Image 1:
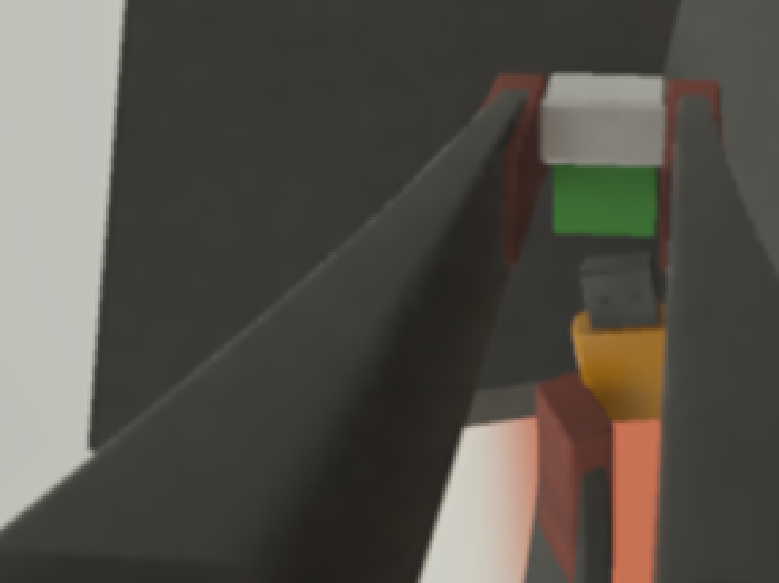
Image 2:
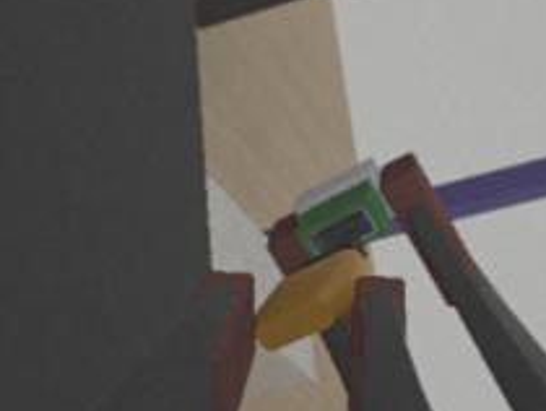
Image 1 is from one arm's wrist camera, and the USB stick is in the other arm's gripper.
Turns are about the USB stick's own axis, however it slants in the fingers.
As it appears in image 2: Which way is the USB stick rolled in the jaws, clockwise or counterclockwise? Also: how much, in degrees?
Counterclockwise, 30.1°
